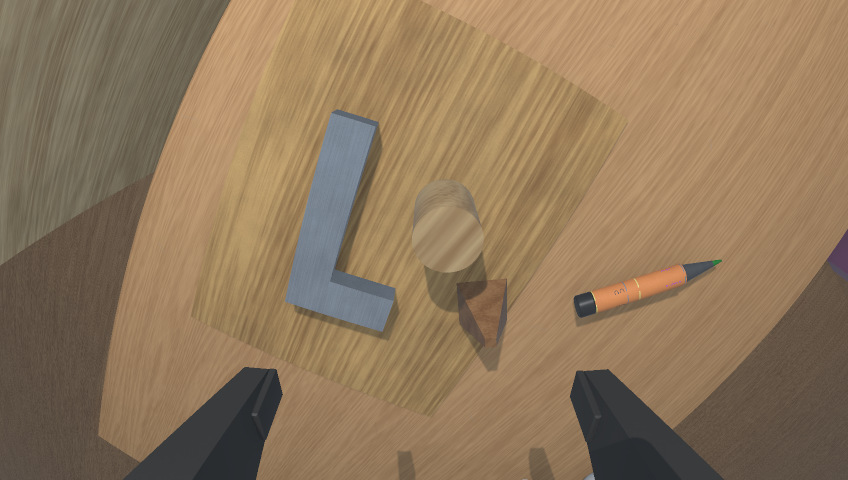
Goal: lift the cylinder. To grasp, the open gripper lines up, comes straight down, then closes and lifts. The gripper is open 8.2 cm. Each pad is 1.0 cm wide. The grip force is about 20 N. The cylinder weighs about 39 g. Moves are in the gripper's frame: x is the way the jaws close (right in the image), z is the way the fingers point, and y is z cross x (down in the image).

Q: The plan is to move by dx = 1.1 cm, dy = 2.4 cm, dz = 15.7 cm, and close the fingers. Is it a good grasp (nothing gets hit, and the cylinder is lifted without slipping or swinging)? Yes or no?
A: Yes
